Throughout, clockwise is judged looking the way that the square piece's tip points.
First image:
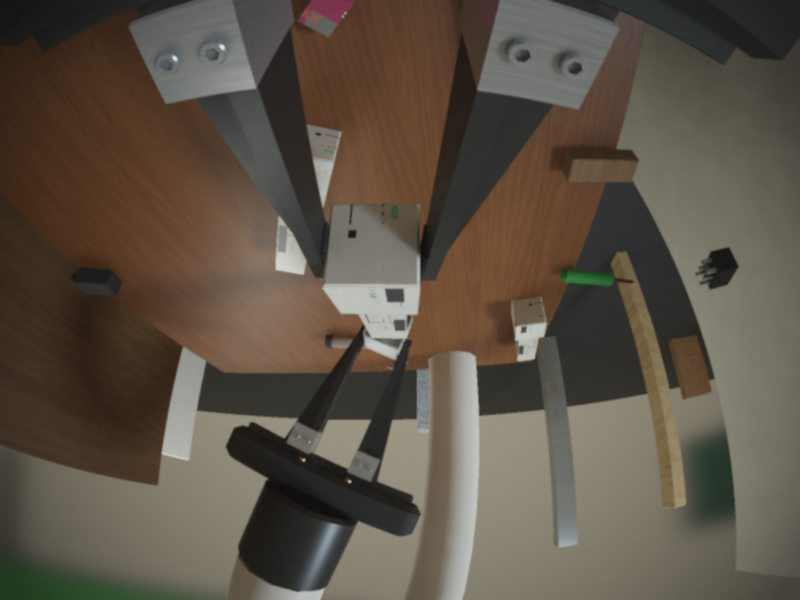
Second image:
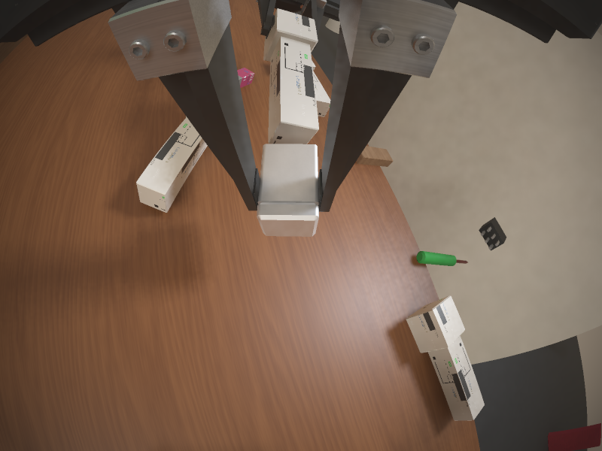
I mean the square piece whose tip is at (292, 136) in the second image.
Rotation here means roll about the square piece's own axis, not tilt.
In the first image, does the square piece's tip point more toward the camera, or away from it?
Away
